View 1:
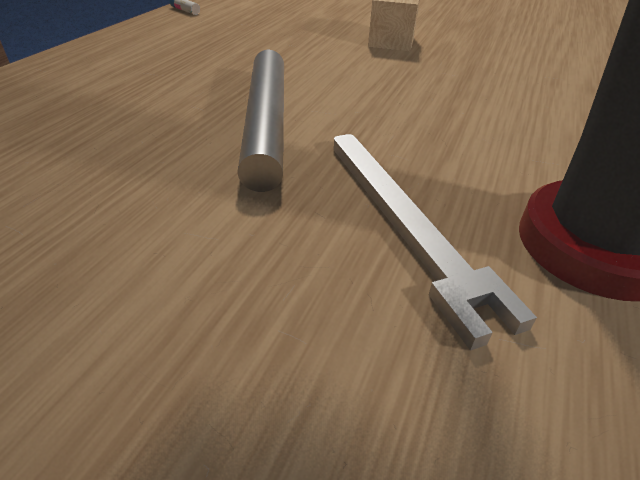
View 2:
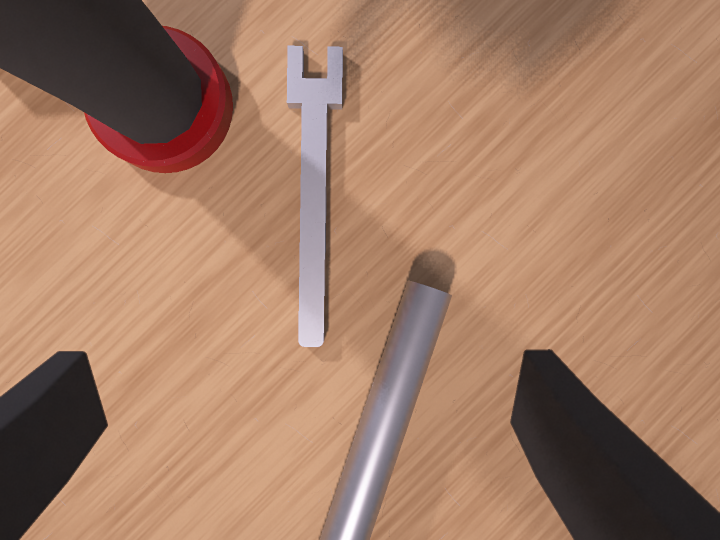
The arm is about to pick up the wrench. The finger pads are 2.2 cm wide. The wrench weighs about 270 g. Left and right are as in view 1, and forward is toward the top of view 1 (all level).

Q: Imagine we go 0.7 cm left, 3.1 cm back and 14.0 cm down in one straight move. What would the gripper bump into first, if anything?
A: Nothing
